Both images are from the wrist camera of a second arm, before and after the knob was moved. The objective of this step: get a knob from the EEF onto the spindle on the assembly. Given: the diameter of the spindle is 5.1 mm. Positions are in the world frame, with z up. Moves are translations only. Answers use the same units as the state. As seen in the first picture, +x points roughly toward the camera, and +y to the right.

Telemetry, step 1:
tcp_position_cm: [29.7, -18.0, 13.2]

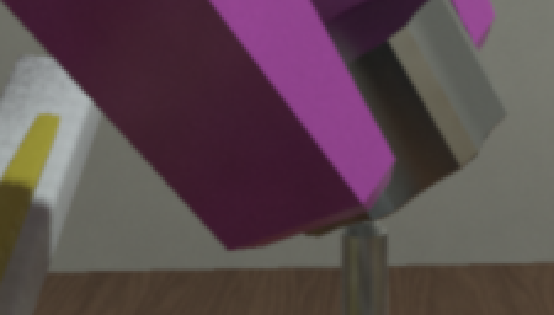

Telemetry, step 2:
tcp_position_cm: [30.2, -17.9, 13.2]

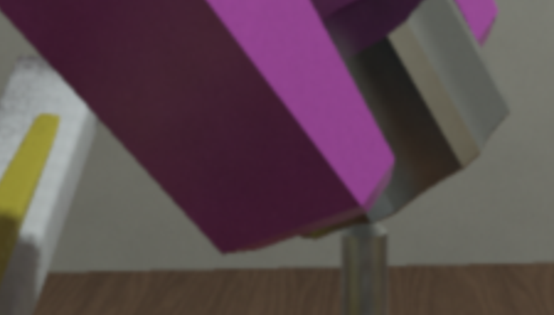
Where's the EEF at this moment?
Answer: [30.2, -17.9, 13.2]

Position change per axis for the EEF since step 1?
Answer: [0.5, 0.1, 0.0]

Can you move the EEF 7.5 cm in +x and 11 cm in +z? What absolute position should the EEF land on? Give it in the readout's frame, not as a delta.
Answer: [37.7, -17.9, 24.2]
